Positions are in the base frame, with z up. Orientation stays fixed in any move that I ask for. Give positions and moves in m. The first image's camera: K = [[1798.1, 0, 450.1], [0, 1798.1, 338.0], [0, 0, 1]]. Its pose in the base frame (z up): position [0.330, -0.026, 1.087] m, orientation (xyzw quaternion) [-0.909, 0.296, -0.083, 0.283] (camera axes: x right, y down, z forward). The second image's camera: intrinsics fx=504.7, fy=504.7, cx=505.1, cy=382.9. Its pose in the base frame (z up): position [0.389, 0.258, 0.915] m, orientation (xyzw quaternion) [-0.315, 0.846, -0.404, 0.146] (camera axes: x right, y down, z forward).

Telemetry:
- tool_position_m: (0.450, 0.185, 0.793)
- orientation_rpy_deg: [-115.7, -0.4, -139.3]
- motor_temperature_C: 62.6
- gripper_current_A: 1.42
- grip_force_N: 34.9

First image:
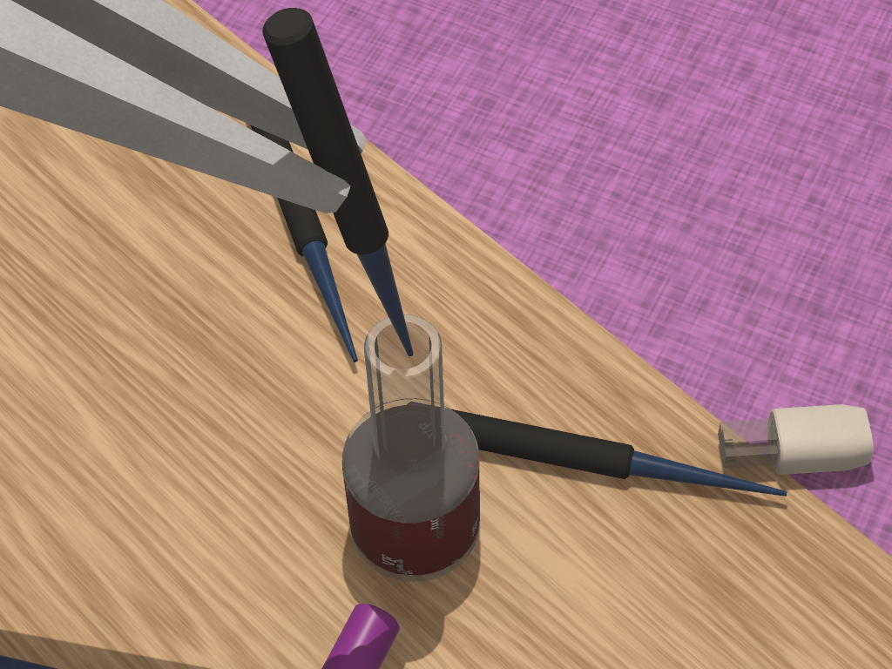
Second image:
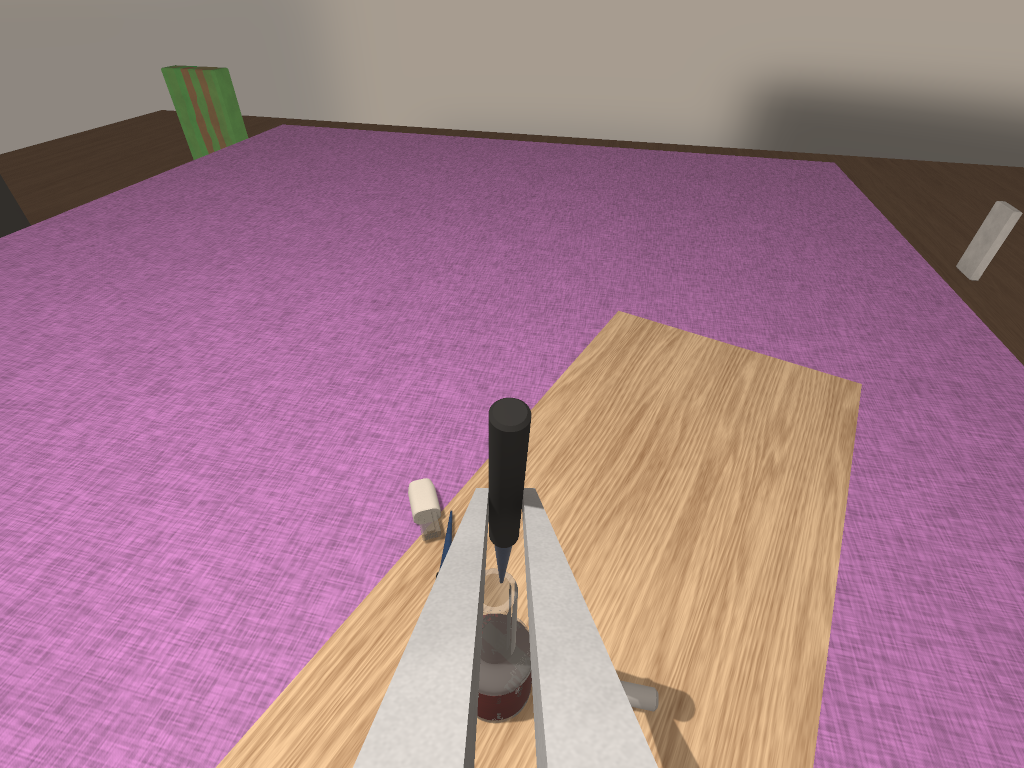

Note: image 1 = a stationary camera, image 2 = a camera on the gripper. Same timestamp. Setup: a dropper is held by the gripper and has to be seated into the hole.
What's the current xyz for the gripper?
(0.450, 0.185, 0.793)
